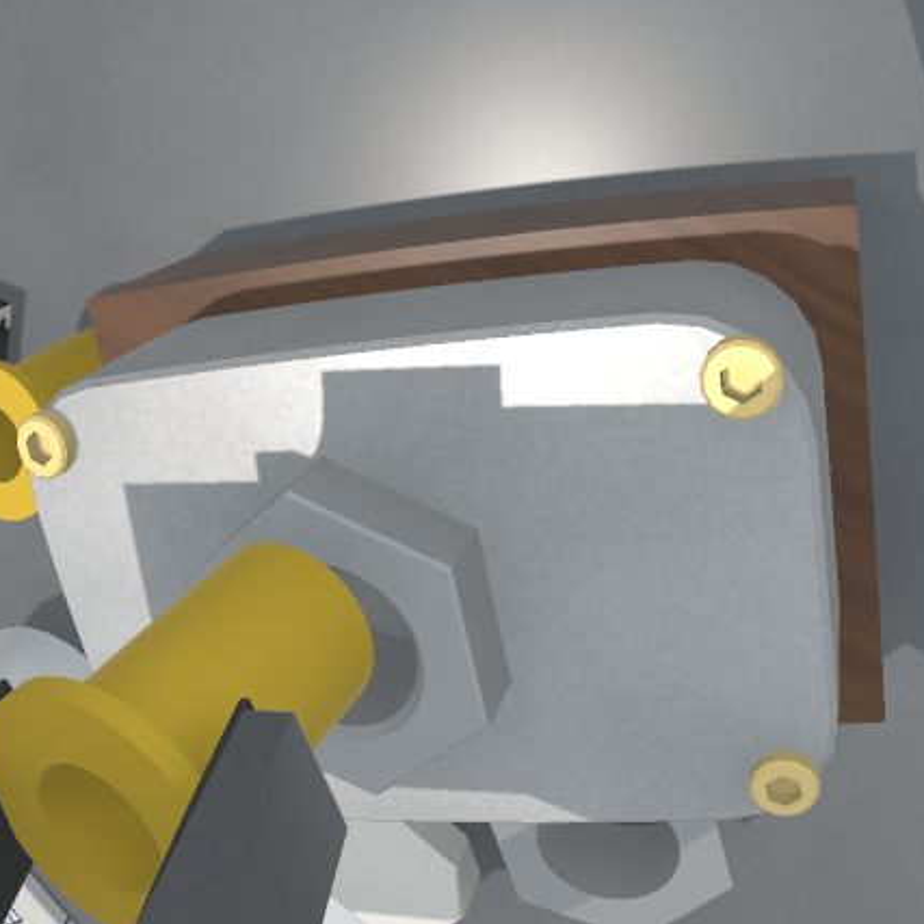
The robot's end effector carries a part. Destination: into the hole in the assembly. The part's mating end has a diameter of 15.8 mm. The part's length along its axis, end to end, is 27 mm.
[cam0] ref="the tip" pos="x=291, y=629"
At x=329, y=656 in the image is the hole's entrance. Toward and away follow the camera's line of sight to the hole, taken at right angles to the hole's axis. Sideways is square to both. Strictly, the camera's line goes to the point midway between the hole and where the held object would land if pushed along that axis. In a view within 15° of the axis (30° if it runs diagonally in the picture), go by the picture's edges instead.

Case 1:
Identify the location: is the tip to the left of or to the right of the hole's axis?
Left

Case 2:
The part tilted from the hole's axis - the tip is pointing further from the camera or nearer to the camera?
Nearer

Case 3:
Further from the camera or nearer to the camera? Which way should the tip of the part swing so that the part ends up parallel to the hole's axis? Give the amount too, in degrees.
Further, 5 degrees

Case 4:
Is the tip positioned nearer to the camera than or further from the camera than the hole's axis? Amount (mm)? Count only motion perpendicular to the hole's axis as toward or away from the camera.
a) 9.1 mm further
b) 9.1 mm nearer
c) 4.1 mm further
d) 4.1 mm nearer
d

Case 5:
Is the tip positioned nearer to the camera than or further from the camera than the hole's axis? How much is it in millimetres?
Nearer, 4.1 mm

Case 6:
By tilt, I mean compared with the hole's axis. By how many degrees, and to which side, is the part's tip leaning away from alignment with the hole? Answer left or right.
4 degrees, right

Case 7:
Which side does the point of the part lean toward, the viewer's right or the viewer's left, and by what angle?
The viewer's right, 4°

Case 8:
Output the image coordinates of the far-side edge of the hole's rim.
x=288, y=707

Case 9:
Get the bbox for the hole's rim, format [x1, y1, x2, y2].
[250, 574, 413, 731]

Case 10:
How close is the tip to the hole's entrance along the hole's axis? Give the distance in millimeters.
5.5 mm

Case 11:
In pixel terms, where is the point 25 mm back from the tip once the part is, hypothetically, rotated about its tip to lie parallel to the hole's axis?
x=144, y=813

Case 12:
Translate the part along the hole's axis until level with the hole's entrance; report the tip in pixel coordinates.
x=317, y=598

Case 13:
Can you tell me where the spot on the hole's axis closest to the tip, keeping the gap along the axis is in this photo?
x=305, y=688

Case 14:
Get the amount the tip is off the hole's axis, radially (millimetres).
5.7 mm
